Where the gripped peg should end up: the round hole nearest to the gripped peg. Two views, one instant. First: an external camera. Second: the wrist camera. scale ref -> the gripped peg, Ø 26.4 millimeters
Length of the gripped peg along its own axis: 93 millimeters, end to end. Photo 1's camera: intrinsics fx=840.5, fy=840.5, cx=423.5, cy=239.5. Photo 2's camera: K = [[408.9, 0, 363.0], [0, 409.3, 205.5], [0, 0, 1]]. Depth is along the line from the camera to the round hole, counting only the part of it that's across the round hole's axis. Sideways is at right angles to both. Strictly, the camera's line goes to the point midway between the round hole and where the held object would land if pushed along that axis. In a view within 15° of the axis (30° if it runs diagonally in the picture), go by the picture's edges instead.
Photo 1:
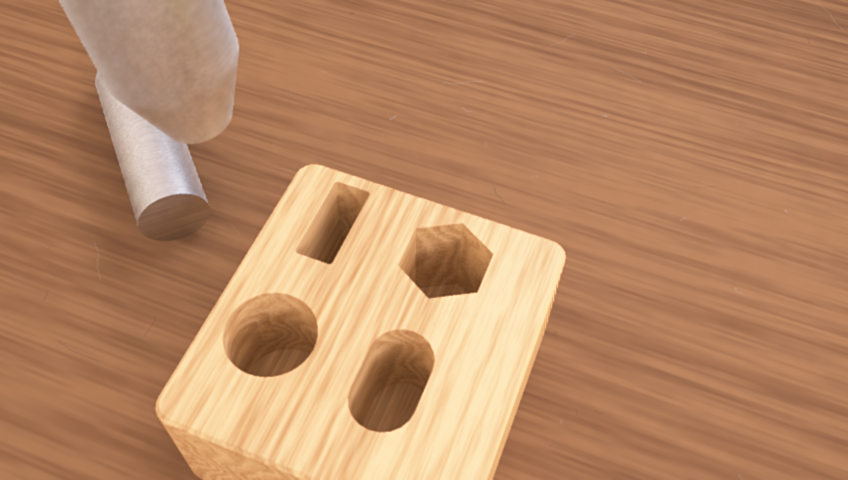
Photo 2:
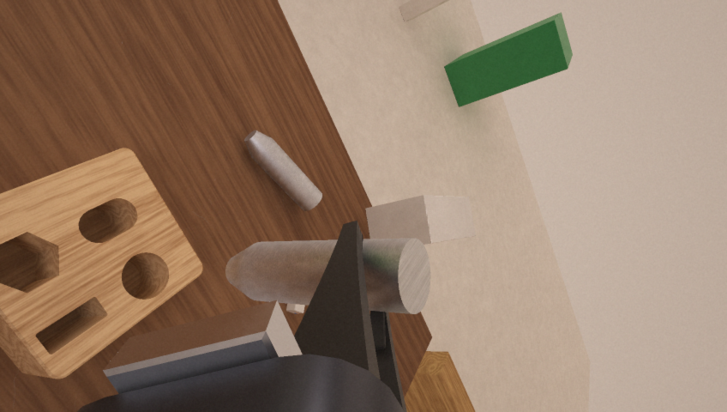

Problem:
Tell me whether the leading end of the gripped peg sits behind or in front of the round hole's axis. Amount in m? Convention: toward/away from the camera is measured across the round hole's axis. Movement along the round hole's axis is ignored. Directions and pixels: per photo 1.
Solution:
0.0048 m behind

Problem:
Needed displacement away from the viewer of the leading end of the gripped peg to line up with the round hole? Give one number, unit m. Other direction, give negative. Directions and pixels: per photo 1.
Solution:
-0.0048

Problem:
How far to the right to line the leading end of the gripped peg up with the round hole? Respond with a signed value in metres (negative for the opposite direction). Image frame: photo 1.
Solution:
0.0019

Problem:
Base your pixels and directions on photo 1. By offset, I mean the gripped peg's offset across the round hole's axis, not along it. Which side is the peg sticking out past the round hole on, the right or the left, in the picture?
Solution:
left

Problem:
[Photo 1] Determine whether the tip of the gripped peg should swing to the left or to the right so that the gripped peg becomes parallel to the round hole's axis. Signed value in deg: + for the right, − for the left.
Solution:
-6

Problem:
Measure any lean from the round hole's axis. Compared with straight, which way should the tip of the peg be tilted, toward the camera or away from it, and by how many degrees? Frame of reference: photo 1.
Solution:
Away from the camera, 5°

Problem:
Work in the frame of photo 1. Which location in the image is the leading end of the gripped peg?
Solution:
x=198, y=118

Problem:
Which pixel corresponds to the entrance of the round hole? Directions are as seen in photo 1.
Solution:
x=270, y=333

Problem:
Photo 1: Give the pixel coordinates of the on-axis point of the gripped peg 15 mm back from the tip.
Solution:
x=173, y=63

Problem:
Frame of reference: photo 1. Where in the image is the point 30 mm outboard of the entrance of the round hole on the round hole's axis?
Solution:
x=255, y=280

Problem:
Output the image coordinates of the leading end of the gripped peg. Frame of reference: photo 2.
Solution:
x=237, y=270

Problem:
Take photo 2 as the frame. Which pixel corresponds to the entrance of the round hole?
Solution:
x=146, y=275

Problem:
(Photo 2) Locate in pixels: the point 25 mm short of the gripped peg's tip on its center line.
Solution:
x=276, y=271

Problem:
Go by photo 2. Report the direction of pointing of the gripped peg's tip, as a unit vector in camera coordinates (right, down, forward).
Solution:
[-0.84, 0.06, 0.54]

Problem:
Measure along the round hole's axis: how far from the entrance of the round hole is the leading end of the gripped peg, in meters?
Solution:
0.0883 m

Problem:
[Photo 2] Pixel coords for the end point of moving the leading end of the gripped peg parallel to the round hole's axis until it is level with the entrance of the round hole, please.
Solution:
x=147, y=284

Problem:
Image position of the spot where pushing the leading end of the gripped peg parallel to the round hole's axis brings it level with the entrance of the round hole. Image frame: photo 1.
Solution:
x=260, y=321

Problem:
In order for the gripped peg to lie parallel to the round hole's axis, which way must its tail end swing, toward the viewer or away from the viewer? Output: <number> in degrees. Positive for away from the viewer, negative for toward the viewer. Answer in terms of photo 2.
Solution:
-4
